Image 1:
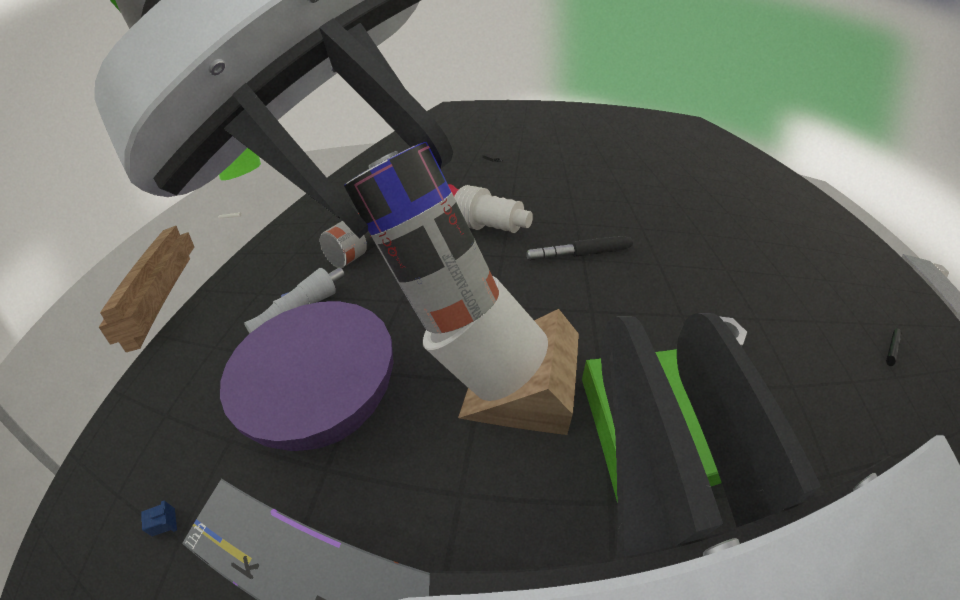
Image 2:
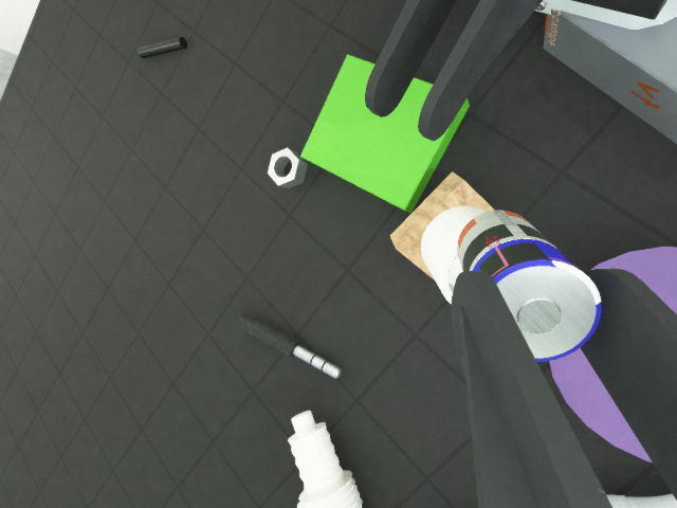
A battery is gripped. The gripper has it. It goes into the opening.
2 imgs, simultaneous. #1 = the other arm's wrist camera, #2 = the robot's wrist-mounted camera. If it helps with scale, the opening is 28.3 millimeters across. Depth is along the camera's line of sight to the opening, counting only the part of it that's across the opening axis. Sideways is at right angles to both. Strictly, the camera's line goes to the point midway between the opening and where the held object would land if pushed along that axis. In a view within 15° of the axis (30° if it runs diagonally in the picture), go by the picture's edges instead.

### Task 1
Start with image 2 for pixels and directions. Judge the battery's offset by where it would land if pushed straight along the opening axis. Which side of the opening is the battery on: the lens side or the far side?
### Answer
the lens side
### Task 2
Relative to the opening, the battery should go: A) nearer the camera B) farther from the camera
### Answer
B
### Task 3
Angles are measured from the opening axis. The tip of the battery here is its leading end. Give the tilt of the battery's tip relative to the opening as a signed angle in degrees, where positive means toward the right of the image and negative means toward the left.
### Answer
+5.8°
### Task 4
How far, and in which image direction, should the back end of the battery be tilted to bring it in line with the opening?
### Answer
5.8° to the right
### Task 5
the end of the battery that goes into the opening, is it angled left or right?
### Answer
right
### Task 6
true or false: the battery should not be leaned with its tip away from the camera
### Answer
true
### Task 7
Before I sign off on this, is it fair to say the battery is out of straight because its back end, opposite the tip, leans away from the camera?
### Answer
No
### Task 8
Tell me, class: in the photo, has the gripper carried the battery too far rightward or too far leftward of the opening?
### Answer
It has carried it too far rightward.
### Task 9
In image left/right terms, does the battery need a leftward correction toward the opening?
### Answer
Yes
